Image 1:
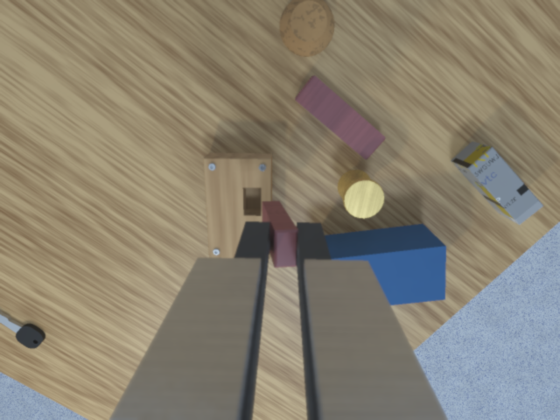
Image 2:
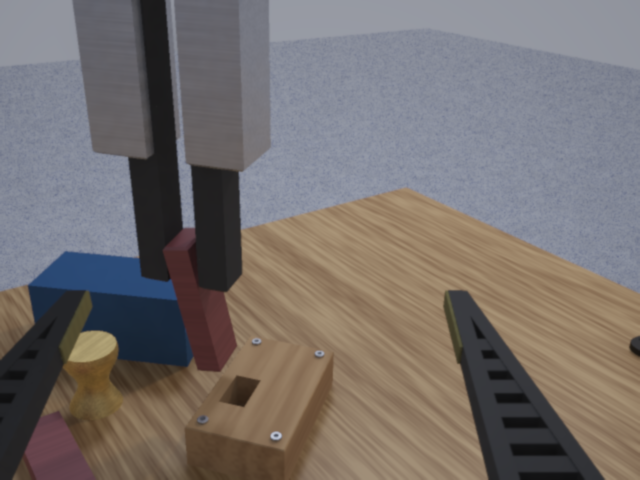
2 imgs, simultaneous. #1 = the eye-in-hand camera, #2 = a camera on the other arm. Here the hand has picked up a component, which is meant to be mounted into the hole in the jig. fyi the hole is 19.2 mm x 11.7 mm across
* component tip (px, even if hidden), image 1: [270, 215]
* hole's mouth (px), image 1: [252, 201]
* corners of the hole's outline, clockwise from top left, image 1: [243, 187], [261, 187], [261, 216], [243, 215]
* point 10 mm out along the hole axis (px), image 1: [250, 206]
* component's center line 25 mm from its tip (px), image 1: [275, 226]
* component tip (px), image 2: [218, 359]
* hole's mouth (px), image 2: [240, 390]
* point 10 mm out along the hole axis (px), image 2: [239, 371]
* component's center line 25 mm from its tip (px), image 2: [205, 311]
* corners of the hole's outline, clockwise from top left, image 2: [236, 375], [261, 380], [244, 407], [218, 401]
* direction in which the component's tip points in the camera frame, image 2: [0.15, 0.88, 0.45]
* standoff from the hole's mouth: 9.9 mm
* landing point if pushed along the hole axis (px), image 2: [219, 378]
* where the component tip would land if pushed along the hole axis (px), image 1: [271, 209]
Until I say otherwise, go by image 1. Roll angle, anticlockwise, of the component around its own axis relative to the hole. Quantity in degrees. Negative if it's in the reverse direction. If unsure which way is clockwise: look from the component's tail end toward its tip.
0
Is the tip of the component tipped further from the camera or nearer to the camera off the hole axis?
further
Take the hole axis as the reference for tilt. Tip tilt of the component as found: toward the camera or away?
As found, the tip is tilted 6° away from the camera.
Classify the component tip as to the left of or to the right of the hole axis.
right
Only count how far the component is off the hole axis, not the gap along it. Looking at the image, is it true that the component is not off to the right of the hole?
No
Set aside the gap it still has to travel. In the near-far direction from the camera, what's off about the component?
It's too far from the camera.
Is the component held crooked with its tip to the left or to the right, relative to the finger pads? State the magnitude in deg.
9° left
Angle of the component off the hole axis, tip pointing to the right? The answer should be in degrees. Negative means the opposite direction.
-8
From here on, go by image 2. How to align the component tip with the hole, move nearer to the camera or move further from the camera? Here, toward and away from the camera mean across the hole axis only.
nearer
